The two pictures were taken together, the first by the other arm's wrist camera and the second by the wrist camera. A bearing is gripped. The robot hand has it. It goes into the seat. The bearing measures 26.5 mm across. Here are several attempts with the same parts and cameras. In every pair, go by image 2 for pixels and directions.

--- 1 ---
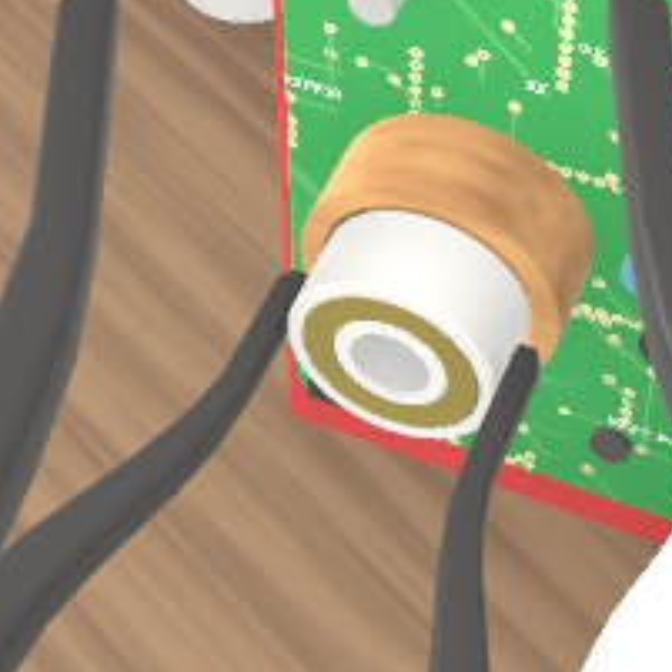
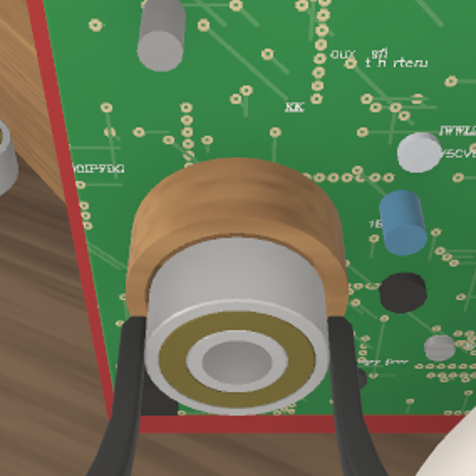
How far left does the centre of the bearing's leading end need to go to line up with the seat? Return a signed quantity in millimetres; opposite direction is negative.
0.0
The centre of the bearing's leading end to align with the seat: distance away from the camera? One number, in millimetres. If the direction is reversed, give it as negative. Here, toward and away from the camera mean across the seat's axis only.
0.0
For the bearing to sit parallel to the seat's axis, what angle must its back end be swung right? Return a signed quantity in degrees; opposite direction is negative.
0
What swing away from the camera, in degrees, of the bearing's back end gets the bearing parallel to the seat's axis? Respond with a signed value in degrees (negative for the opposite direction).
0
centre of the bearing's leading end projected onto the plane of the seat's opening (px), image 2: [237, 300]

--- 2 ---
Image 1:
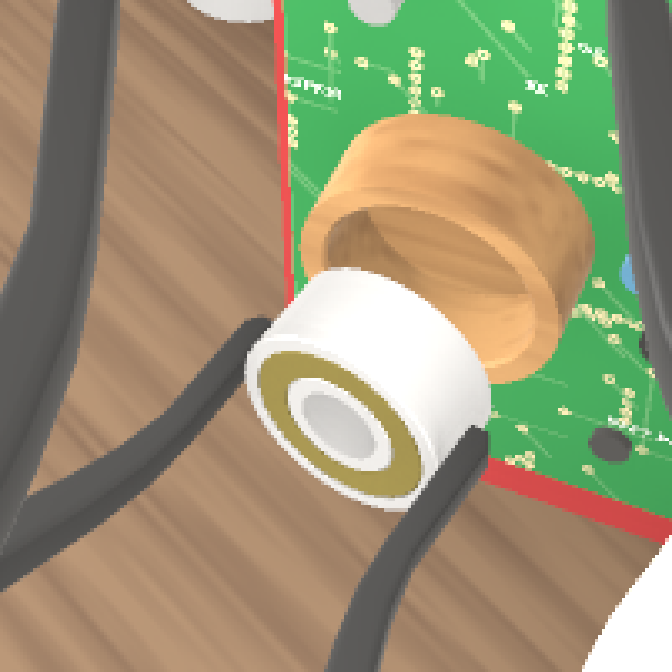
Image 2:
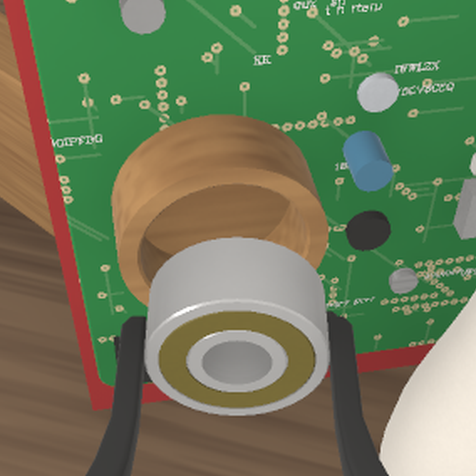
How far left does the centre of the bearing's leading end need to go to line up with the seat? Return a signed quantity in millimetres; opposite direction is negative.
0.1
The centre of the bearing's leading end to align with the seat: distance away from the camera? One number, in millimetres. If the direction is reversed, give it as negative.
-0.1
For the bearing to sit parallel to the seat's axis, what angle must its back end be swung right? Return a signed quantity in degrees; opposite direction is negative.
10
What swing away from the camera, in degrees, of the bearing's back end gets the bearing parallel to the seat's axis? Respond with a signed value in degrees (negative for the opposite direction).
2
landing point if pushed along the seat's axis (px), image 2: [225, 252]
